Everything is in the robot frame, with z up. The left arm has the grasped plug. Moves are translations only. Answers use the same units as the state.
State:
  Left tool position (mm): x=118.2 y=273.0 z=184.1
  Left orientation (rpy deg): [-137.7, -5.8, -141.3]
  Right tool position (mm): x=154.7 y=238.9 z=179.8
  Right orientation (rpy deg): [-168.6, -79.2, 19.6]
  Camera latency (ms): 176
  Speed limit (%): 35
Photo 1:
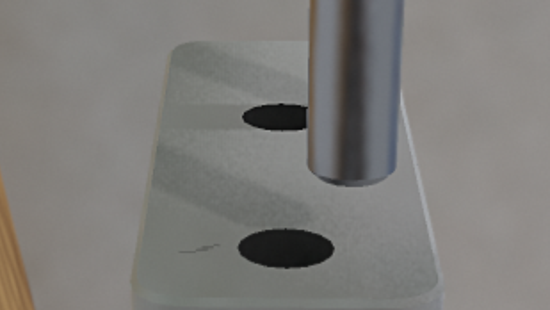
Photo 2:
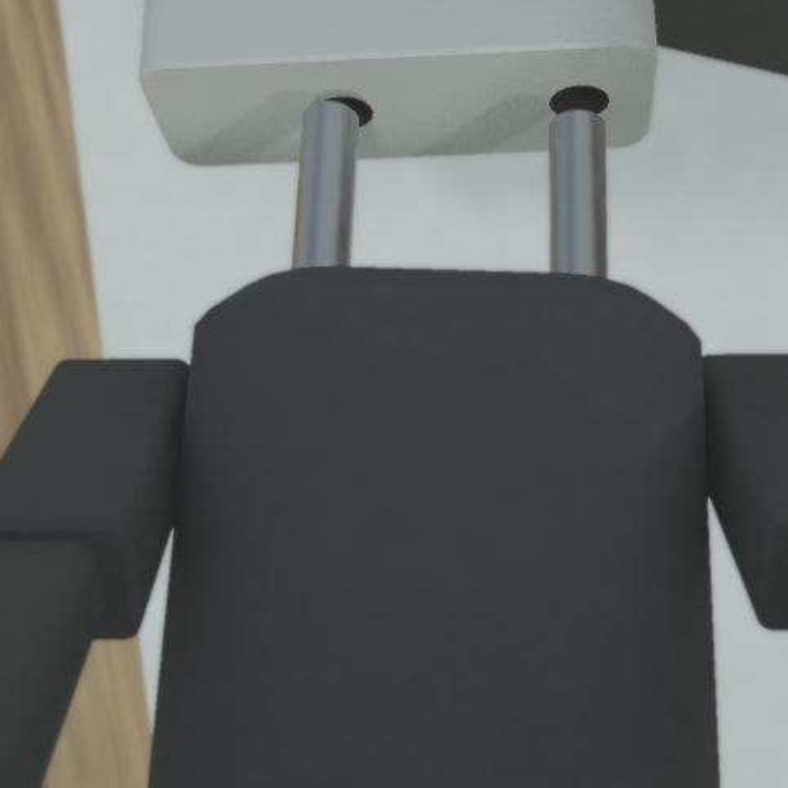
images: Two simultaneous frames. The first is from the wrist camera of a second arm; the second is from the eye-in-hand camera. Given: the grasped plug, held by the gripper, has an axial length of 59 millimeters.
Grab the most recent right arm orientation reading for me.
[-168.6, -79.2, 19.6]
